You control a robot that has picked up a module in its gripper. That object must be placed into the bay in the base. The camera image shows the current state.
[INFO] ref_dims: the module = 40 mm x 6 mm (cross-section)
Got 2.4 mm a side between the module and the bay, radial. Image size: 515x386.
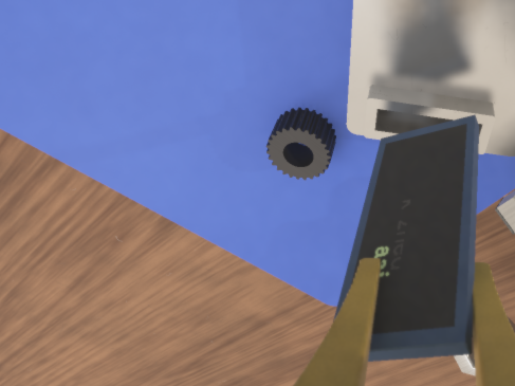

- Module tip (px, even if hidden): x=428, y=132
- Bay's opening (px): x=428, y=127
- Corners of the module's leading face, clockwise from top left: x=382, y=138, x=474, y=115, x=478, y=125, x=387, y=147
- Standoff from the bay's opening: 10.6 mm
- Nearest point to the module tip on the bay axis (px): x=427, y=141
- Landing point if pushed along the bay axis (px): x=429, y=118
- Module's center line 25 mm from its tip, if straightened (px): x=427, y=170
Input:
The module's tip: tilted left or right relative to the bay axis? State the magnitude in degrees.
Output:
4° right
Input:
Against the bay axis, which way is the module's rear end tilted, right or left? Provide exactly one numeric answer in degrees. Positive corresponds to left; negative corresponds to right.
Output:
4
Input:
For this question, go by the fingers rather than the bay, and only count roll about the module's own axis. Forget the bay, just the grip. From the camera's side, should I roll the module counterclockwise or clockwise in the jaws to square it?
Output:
clockwise
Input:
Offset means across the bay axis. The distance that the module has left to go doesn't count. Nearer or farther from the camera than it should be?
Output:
nearer
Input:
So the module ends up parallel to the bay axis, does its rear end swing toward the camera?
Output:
Yes
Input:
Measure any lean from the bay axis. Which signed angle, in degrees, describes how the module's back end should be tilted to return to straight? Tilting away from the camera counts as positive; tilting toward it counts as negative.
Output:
-3°
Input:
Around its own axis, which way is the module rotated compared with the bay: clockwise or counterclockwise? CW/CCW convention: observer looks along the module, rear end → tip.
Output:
Counterclockwise
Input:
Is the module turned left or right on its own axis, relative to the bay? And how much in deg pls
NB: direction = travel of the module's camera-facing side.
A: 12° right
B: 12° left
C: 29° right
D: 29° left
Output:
D
